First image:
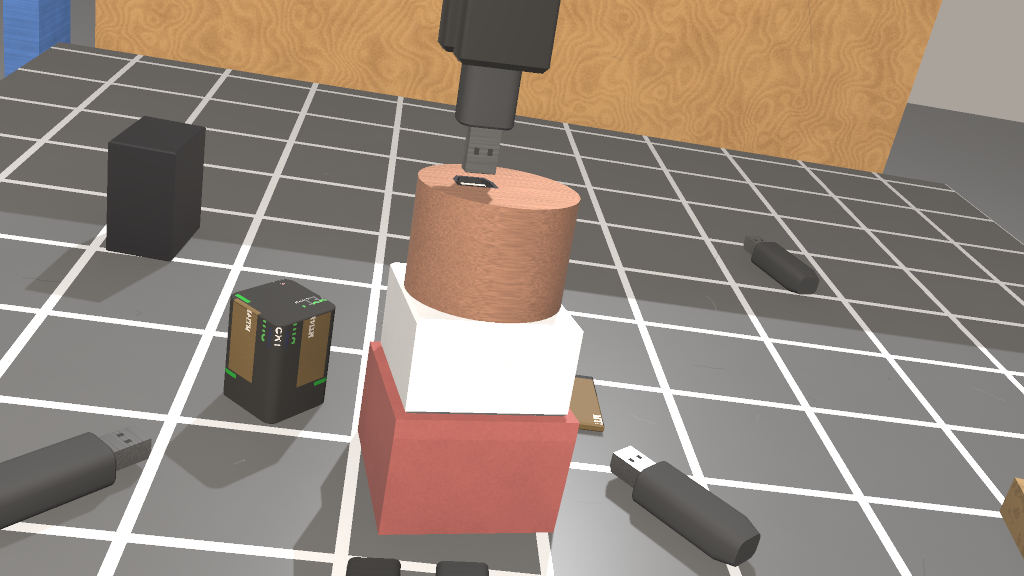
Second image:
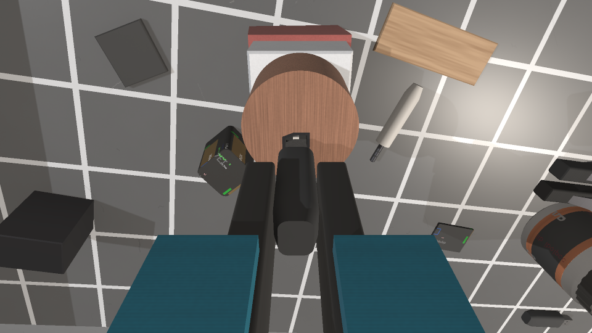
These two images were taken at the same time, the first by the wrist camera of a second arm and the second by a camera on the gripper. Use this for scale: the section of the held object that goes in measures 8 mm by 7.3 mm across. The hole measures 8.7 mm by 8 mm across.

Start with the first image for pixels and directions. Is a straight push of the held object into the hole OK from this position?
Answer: Yes. It's lined up and straight, so push it straight in.
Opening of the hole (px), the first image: [474, 181]
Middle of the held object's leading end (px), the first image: [476, 170]
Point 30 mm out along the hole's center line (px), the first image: [491, 64]
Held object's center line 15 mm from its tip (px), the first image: [485, 112]
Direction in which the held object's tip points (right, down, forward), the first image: [-0.15, 0.93, 0.33]
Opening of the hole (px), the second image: [296, 146]
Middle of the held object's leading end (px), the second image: [295, 149]
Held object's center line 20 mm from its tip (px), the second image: [295, 177]
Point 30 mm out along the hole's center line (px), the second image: [295, 190]
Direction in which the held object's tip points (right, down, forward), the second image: [0.00, -0.49, 0.87]
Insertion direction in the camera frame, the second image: [0.01, -0.49, 0.87]
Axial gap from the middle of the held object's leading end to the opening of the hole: 3 mm
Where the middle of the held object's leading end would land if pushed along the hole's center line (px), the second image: [296, 145]
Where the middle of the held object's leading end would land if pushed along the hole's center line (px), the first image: [475, 181]
